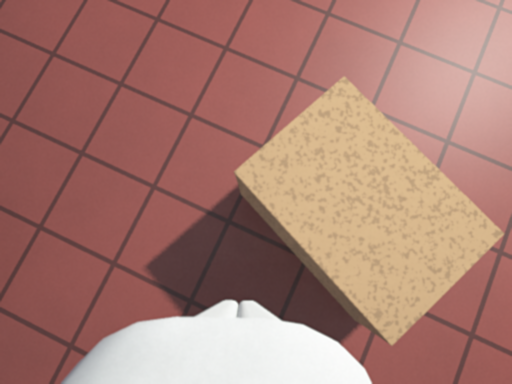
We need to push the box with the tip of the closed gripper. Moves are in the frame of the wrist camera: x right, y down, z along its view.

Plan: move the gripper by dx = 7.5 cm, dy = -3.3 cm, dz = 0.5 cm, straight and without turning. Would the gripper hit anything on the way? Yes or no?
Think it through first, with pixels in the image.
Path of the gripper's tip: (238, 317) to (448, 219)
Height above the table: 3.6 cm to 3.6 cm
After 2.4 cm, a finger hits the box at (336, 283).
Answer: Yes

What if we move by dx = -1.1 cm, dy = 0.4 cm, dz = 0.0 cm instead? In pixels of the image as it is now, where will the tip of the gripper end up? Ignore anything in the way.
(207, 327)

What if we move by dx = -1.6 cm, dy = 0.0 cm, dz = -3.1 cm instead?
(172, 358)
